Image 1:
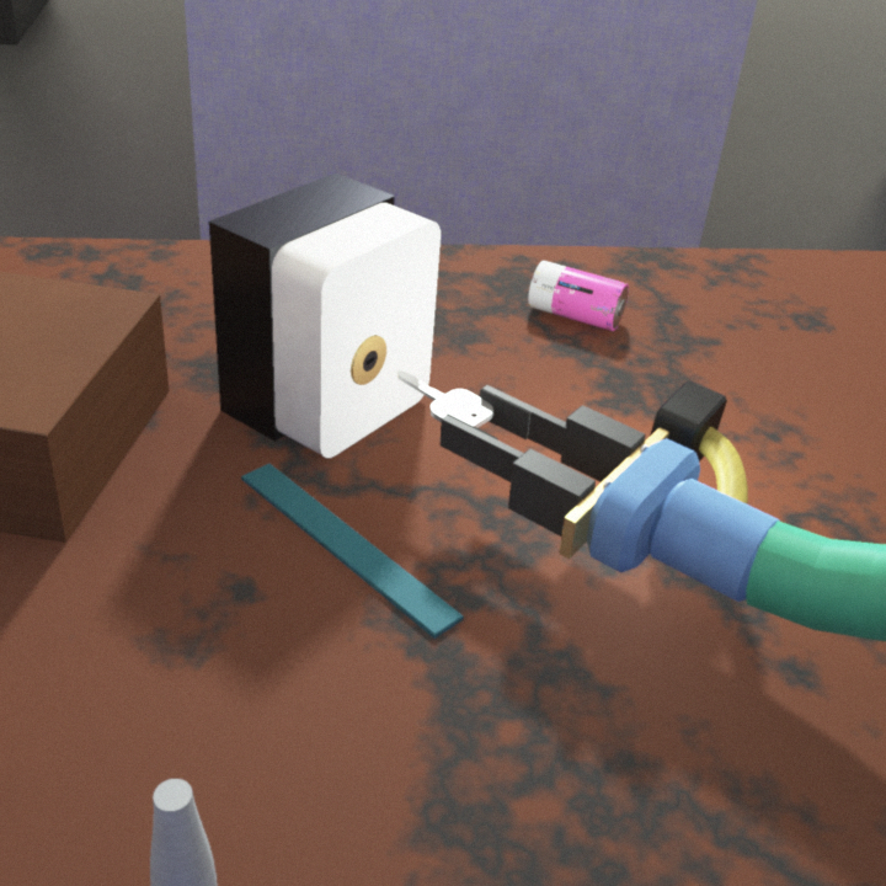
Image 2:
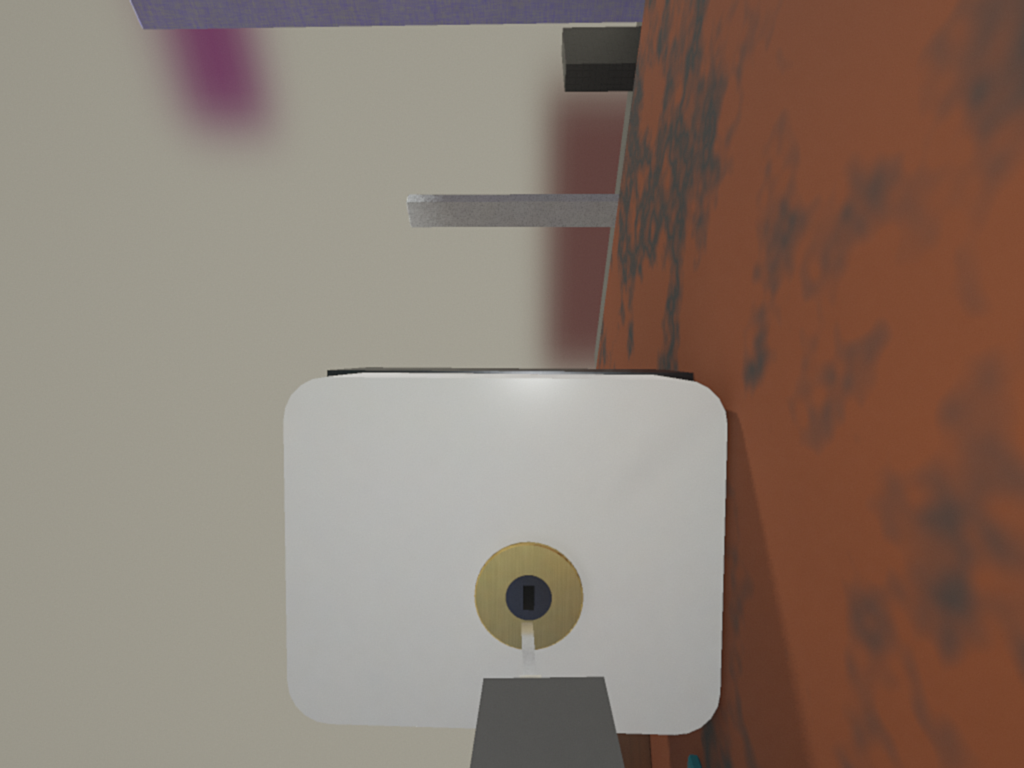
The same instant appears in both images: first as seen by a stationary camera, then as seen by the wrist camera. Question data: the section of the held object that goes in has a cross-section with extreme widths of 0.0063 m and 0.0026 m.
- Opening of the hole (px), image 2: (528, 597)
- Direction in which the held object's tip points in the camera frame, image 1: [-0.74, -0.47, 0.49]
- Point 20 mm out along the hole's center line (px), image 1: (398, 375)
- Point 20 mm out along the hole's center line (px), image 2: (528, 636)
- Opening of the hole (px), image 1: (370, 361)
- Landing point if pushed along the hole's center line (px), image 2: (527, 592)
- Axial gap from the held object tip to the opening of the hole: 18 mm
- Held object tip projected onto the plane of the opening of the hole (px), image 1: (372, 359)
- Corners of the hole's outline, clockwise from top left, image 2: (523, 585), (534, 585), (534, 610), (522, 610)
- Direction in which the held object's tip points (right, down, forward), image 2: [0.00, -0.12, 0.99]
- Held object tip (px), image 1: (398, 372)
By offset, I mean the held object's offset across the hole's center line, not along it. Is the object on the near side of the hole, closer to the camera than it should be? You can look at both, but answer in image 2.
Yes
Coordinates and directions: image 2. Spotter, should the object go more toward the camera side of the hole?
No
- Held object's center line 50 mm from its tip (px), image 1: (468, 415)
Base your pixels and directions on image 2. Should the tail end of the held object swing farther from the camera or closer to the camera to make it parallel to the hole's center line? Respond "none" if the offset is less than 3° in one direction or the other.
Closer
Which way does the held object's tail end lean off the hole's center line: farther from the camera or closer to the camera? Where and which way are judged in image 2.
Farther
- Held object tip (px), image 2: (527, 626)
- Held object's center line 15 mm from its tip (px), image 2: (529, 667)
